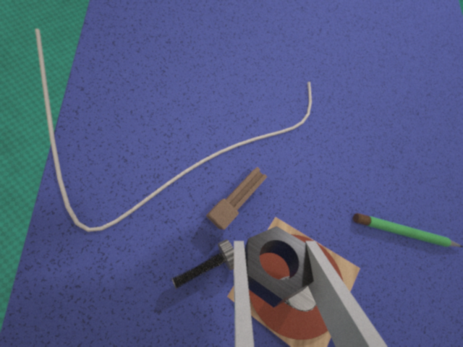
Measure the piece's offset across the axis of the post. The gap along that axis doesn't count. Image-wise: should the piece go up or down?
Down
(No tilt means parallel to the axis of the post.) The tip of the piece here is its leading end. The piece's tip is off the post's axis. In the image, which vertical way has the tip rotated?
Down
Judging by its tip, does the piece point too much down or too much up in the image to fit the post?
down
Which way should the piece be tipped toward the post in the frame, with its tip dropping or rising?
rising
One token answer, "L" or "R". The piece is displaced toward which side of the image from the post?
L
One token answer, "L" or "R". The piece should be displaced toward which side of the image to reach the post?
R
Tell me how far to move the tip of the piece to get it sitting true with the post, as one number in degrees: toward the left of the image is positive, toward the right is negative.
-10°
